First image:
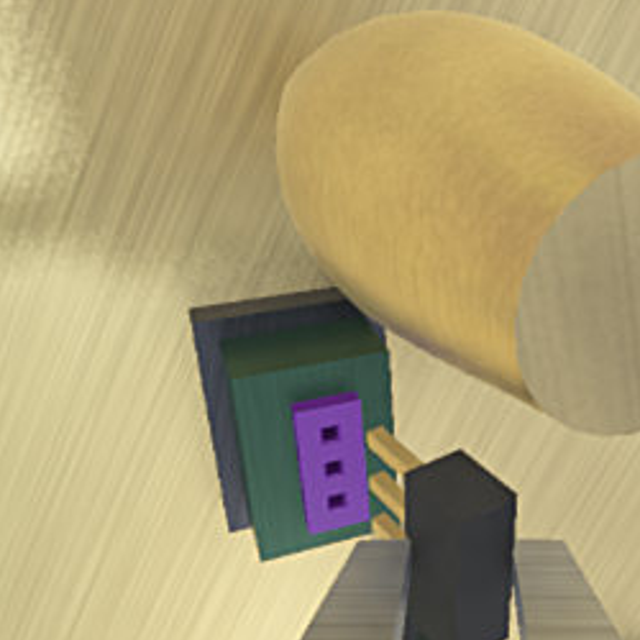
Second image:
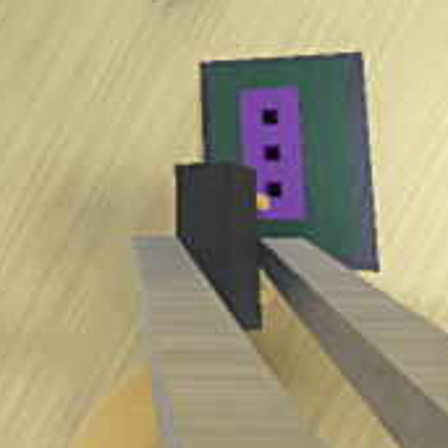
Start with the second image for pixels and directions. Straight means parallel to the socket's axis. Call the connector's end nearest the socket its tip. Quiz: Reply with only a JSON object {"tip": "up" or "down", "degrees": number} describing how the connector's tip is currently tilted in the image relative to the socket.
{"tip": "down", "degrees": 3}

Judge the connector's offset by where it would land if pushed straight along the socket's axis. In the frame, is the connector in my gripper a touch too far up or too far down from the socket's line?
down

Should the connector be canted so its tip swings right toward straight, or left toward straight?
Left

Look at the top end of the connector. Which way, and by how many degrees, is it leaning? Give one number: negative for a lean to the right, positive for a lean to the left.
+14°
